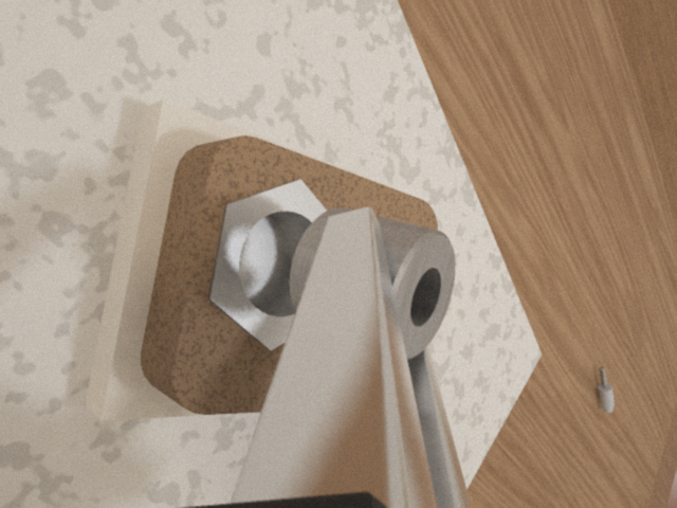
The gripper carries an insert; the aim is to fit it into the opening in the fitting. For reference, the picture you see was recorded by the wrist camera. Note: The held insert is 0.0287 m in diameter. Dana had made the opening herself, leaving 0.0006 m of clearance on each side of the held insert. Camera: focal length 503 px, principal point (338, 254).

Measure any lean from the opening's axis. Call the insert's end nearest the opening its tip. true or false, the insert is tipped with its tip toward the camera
true

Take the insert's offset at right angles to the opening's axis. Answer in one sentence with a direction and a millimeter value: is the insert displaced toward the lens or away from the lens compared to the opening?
It is displaced 3.3 mm toward the lens.

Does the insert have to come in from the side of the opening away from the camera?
No

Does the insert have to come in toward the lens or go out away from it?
out

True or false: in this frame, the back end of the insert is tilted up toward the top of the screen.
False

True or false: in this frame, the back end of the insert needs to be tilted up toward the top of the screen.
True

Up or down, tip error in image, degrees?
Up 9°

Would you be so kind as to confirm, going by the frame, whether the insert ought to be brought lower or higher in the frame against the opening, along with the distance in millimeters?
Lower, 1.0 mm

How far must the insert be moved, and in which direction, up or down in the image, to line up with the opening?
1.0 mm down
